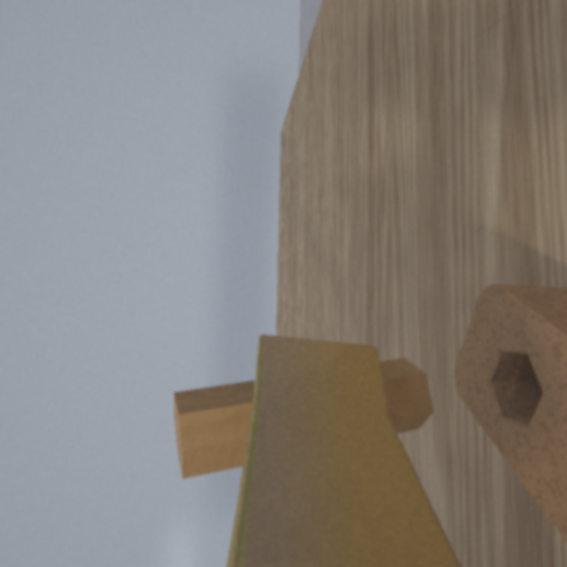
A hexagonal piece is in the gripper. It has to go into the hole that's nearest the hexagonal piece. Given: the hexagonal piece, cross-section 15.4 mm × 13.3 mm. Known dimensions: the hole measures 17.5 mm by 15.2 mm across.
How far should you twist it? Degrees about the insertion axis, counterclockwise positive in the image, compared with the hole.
+21
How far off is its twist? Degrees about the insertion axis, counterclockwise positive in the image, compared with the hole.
-21
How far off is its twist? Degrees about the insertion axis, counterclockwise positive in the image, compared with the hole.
-21
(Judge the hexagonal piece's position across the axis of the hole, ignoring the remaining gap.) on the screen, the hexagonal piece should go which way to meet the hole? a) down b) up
b
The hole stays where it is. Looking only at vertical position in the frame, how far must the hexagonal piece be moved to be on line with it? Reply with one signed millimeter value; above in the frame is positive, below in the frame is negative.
+1.6 mm
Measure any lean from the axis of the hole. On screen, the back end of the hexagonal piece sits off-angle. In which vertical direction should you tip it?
Up
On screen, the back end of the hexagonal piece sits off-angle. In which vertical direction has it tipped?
Down
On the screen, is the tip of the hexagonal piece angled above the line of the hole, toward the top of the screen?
Yes
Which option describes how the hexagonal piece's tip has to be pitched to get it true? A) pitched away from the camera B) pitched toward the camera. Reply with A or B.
B
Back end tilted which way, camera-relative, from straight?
Toward the camera.
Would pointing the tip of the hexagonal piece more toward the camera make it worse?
No
